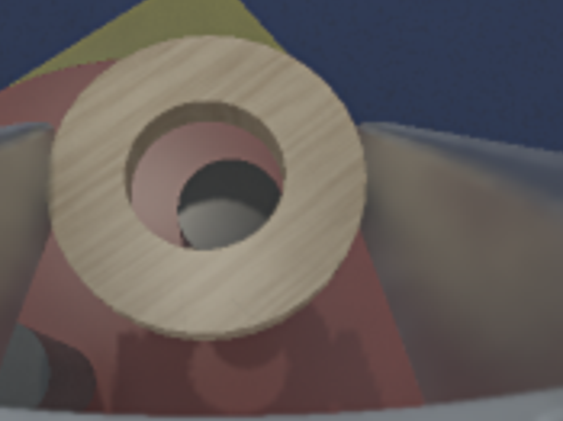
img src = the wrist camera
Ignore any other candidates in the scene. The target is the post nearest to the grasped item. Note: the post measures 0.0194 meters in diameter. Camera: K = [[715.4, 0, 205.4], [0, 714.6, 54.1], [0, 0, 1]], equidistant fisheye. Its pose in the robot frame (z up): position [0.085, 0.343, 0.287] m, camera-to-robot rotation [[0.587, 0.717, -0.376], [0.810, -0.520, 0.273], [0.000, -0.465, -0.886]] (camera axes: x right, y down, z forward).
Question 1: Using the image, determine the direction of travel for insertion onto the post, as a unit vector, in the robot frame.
[0.00, 0.00, -1.00]
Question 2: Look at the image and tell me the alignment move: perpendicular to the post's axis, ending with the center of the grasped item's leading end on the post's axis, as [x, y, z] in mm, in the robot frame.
[0.6, 5.0, 0.0]
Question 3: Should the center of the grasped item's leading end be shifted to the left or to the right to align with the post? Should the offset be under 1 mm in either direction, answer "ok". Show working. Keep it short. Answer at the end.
Bottom at (207, 189), post at (231, 209)
Gap along the axis ≈ 20.1 mm
Pushed straight on, it lands at (206, 222)
Its miss has a component of 24.5 px to the left
Scale that way ≈ 5.59 px/mm
Offset = 24.5 / 5.59 = 4.4 mm
Answer: Right
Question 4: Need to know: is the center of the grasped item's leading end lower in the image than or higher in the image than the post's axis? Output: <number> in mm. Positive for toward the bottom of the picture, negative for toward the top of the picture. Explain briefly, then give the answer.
Bottom at (207, 189), post at (231, 209)
Gap along the axis ≈ 20.1 mm
Pushed straight on, it lands at (206, 222)
Its miss has a component of 13.1 px toward the bottom of the picture
Scale that way ≈ 5.35 px/mm
Offset = 13.1 / 5.35 = 2.4 mm
Answer: 2.4
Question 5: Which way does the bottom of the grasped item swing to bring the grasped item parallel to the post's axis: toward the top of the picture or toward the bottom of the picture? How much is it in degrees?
4° up
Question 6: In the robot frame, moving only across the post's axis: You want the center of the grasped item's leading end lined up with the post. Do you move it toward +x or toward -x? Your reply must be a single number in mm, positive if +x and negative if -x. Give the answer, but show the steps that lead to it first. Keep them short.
Move to the right ≈ 4.4 mm, along [0.59, 0.81, 0.00]
Move toward the bottom of the picture ≈ -2.5 mm, along [0.81, -0.59, 0.00]
x: 4.4 × 0.59 + -2.5 × 0.81 = 0.6 mm
Answer: 0.6
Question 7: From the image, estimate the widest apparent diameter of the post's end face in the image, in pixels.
107
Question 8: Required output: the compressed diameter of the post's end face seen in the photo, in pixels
102
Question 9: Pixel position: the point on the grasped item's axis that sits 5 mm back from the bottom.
(205, 178)
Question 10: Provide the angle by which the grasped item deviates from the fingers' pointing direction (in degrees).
39
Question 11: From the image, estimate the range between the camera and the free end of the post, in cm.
12.9 cm
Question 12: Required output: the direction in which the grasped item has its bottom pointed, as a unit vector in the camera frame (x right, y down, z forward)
[0.05, 0.52, 0.85]
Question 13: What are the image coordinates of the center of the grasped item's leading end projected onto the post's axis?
(235, 174)
